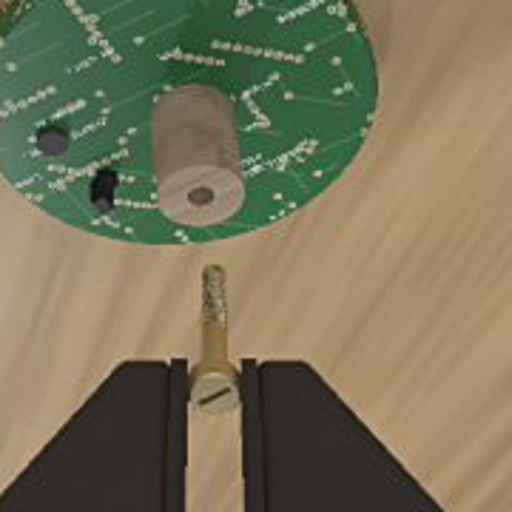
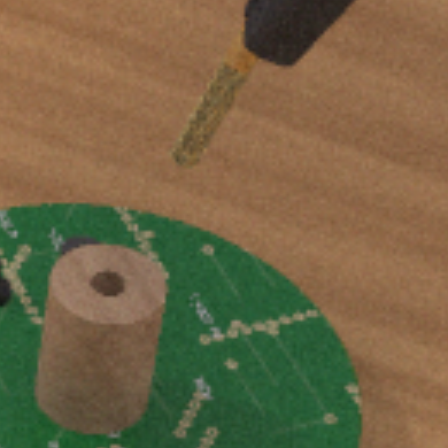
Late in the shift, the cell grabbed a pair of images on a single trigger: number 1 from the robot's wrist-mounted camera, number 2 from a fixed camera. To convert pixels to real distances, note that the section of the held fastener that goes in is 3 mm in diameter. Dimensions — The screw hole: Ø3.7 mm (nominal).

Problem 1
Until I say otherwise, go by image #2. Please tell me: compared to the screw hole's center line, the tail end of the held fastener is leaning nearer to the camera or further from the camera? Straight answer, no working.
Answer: Further
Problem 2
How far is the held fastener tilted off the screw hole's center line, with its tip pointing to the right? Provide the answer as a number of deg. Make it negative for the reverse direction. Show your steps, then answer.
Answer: Tip at [182, 159]
10 mm back along its center line: [227, 82]
If it were straight, that would be at [195, 79]
The difference has a component of 31.5 px to the right
At about 10.62 px/mm, that's 31.5 / 10.62 = 3.0 mm
Its tail end leans asin(3.0 / 10) = 17° that way, so its tip points to the left
Answer: -17
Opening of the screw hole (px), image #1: [200, 196]
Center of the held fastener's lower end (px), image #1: [213, 272]
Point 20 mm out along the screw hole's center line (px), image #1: [213, 314]
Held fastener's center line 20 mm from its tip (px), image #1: [214, 373]
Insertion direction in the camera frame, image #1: [-0.08, -0.75, 0.65]
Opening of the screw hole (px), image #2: [108, 283]
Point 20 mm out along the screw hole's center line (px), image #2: [131, 132]
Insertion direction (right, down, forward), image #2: [-0.04, 0.67, 0.75]
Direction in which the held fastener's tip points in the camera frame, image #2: [-0.35, 0.65, 0.68]
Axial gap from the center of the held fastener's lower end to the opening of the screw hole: 17.6 mm
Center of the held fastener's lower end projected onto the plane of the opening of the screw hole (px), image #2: [159, 291]
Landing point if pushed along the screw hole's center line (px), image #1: [202, 168]
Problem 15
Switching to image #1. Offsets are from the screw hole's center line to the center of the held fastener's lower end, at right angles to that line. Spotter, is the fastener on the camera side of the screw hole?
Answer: Yes
